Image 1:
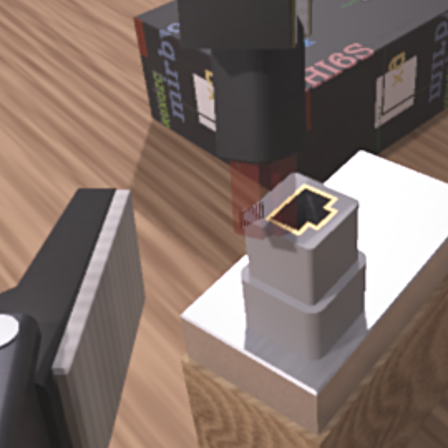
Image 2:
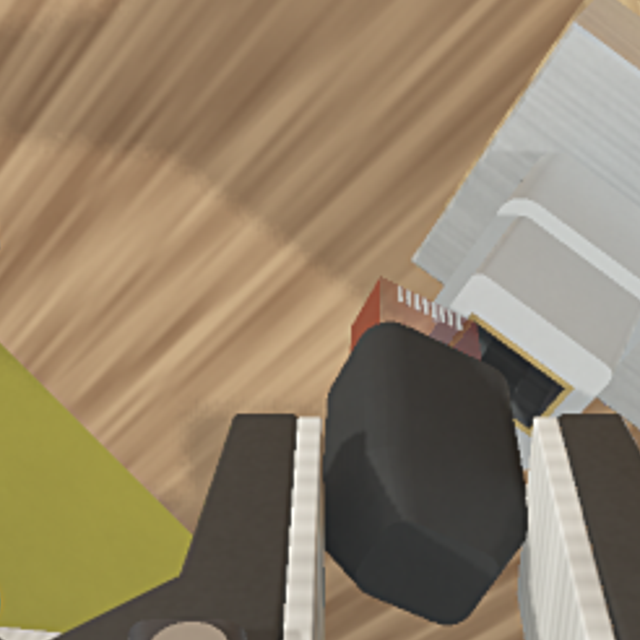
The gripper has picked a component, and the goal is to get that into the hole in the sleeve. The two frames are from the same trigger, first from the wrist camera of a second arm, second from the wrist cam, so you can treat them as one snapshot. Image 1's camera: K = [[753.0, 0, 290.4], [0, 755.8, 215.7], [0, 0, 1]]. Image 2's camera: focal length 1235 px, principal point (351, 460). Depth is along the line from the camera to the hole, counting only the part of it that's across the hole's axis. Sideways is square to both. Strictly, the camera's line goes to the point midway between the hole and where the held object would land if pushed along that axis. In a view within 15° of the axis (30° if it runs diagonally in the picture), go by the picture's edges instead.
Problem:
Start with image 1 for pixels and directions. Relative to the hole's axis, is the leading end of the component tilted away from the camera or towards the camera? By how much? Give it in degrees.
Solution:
22° towards
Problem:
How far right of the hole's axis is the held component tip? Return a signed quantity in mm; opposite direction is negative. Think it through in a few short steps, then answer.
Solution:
Leading end at (266, 228), hole at (301, 208)
Gap along the axis ≈ 2.6 mm
Pushed straight in, it lands at (266, 238)
Its miss has a component of 36.7 px left
Scale that way ≈ 5.0 px/mm
Offset = 36.7 / 5.0 = 7.3 mm
Final answer: -7.3
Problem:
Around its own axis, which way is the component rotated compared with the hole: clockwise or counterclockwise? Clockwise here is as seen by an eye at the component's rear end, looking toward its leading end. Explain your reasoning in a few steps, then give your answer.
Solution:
Across its leading end, its midline runs from (248, 224) to (284, 232)
Matched to the hole, that would run from (248, 224) to (283, 232)
So it's rolled about 2° counterclockwise
Final answer: counterclockwise
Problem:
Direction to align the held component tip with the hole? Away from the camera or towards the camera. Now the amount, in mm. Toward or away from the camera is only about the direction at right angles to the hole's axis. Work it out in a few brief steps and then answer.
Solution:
Image 1: leading end at (266, 228), hole at (301, 208)
Image 2: leading end at (413, 323), hole at (502, 375)
Let g be the gap along the axis, d the offset away from image 1's camera, and s the offset to the right in image 1
s ≈ -7.3 mm
In image 1 it looks -3.5 mm out along the axis: 0.76 g + 0.64 d + 0.02 s = -3.5
In image 2 it looks 0.0 mm out along the axis: 0.56 g - 0.44 d + 0.7 s = 0.0
Solving: g = 2.6 mm, d = -8.3 mm
Final answer: 8.3 mm away
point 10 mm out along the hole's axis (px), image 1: (300, 169)
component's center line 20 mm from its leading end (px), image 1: (261, 126)
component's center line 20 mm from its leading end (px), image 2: (418, 420)
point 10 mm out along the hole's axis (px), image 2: (473, 422)
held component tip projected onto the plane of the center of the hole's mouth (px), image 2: (422, 312)
